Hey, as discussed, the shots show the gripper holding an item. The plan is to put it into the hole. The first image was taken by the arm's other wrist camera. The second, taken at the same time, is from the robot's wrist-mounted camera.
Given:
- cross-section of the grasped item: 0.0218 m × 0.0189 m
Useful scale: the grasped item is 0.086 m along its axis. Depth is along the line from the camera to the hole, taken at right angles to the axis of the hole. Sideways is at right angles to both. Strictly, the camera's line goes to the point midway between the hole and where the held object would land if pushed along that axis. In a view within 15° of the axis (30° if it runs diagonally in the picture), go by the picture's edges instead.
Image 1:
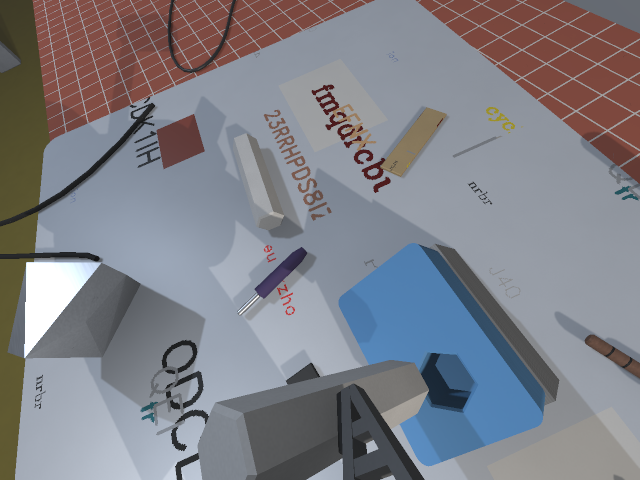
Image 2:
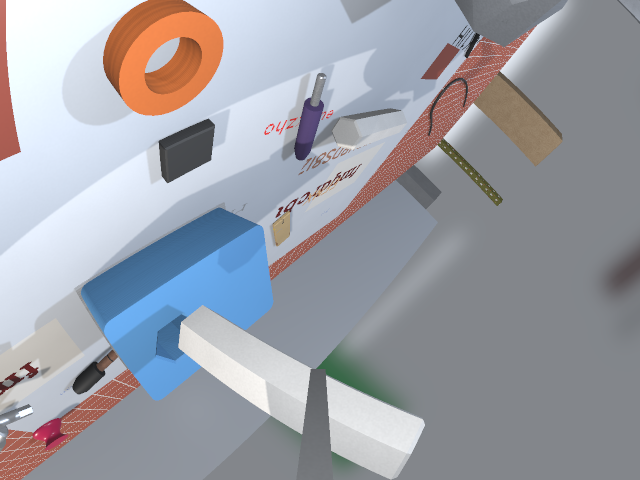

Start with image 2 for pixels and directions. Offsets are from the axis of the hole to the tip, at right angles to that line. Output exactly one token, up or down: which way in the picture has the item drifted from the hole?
up
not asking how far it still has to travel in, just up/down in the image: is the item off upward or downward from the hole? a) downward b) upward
b
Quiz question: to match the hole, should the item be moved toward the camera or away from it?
Away from it
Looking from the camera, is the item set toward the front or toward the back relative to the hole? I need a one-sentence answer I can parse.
It is set toward the front.
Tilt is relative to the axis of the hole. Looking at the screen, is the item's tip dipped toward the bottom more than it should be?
Yes
